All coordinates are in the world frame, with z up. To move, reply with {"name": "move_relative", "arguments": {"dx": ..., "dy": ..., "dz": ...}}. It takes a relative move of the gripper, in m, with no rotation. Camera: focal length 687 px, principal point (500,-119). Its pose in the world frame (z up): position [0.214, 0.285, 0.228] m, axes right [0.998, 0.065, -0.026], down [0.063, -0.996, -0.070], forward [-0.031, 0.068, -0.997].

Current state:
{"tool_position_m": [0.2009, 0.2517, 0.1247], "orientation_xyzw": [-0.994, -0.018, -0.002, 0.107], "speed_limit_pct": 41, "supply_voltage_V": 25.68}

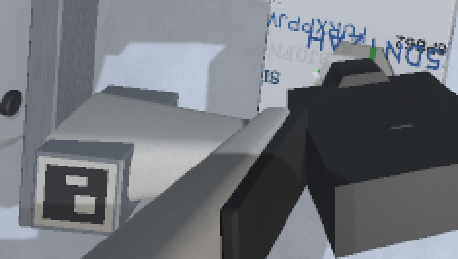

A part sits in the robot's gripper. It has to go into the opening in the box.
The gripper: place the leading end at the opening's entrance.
{"name": "move_relative", "arguments": {"dx": -0.0009, "dy": 0.0004, "dz": -0.0075}}
